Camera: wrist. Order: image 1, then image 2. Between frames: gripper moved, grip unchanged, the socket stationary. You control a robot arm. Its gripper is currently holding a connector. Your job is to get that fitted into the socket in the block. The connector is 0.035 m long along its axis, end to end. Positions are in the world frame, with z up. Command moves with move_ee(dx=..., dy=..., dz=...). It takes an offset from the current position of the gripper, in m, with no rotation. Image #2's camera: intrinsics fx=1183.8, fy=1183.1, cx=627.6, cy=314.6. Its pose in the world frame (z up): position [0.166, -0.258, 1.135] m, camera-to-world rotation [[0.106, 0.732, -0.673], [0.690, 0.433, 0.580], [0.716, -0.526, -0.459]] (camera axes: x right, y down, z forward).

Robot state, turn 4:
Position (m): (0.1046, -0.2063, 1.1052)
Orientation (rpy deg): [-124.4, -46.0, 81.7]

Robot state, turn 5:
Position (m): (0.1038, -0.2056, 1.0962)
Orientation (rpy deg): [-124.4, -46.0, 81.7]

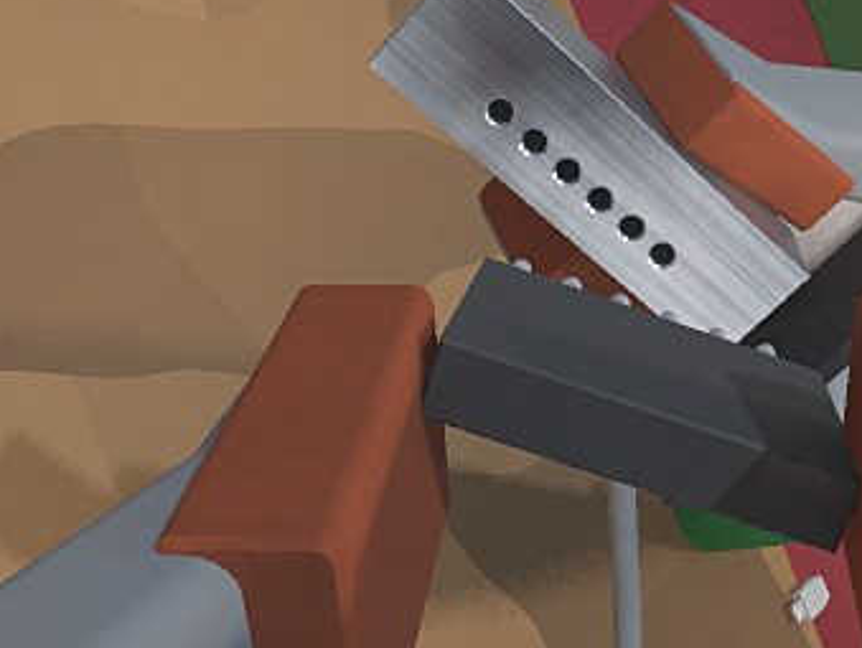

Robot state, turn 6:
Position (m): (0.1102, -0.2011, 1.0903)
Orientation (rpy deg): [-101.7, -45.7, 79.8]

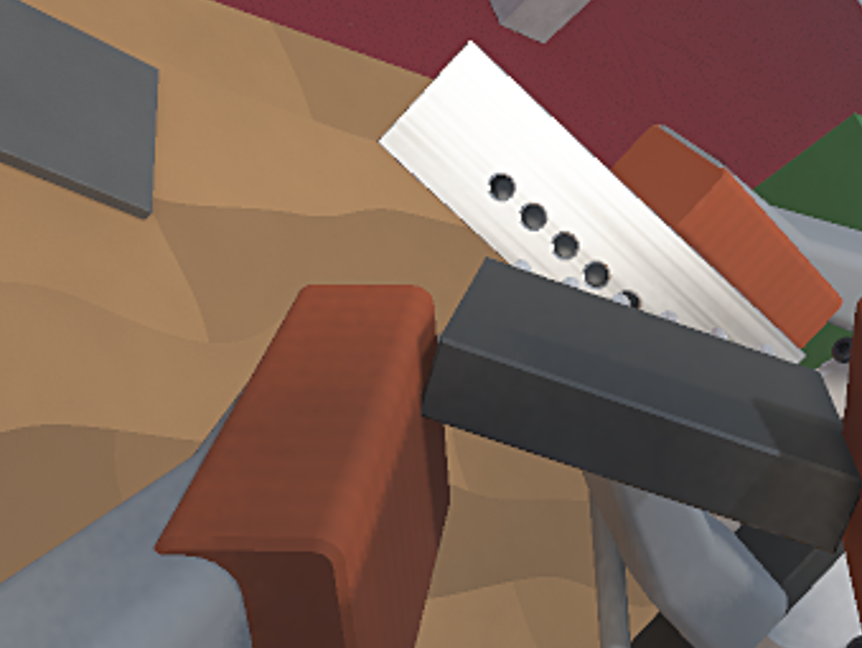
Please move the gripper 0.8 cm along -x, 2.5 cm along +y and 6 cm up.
move_ee(dx=-0.0080, dy=0.0250, dz=0.0600)
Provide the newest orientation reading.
[-101.7, -45.7, 79.8]
